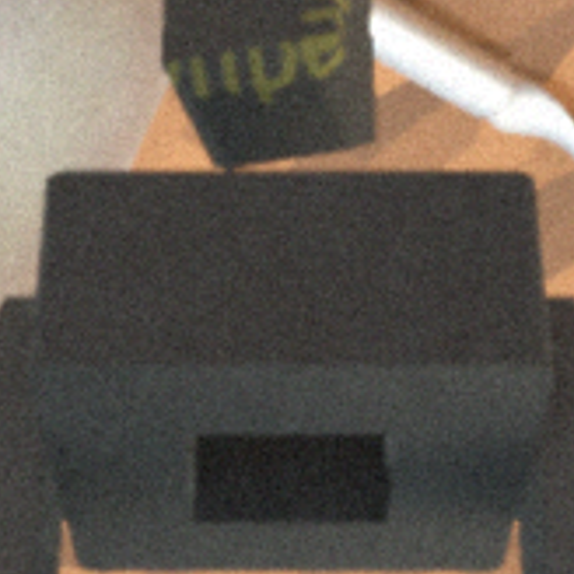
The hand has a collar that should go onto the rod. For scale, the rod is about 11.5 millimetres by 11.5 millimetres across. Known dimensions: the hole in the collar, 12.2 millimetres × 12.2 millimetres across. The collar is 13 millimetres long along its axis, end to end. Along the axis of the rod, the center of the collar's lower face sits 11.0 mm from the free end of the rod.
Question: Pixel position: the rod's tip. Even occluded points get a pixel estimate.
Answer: (271, 124)
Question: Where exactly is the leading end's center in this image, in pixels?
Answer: (290, 296)
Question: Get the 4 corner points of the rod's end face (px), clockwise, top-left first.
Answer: (192, 96), (317, 75), (348, 150), (229, 169)
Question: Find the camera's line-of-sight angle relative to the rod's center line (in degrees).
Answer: 53 degrees
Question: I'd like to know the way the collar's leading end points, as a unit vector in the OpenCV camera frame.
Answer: [0.00, -0.85, 0.52]
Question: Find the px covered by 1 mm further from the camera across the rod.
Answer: 9.4
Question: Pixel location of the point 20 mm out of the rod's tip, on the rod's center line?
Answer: (269, 395)
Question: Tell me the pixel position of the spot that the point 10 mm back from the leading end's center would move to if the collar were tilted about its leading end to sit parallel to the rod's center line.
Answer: (290, 437)
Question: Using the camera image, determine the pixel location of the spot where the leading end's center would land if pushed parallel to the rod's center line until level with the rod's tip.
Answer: (290, 156)
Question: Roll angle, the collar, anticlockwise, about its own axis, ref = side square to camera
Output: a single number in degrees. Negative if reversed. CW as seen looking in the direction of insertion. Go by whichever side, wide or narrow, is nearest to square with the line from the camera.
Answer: 0
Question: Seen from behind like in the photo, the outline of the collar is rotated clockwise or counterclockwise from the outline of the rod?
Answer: clockwise
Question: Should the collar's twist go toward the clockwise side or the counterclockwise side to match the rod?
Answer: counterclockwise
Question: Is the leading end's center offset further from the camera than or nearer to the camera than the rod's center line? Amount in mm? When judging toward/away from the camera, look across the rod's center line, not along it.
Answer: further, 3.5 mm
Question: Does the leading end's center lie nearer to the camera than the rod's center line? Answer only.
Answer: no
